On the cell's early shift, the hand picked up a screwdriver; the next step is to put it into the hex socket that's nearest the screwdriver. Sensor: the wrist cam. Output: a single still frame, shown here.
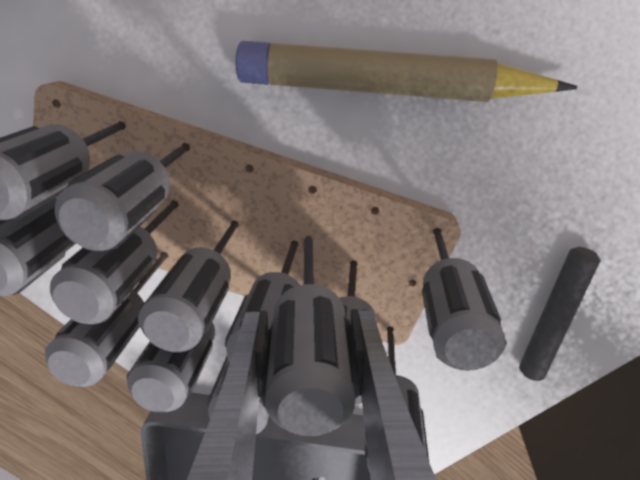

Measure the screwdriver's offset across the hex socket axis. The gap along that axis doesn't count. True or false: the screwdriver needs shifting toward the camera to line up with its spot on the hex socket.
True

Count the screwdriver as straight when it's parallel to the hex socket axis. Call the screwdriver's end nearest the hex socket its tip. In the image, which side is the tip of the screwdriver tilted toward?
Left

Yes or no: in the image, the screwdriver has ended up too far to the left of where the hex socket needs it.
No
